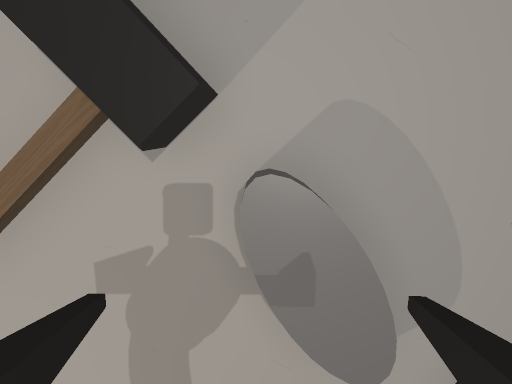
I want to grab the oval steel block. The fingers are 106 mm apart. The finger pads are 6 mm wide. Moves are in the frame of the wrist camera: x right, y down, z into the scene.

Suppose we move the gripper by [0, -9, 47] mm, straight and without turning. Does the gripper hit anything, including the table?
No.

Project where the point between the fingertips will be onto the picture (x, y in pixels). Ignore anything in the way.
[256, 250]

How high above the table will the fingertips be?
103 mm
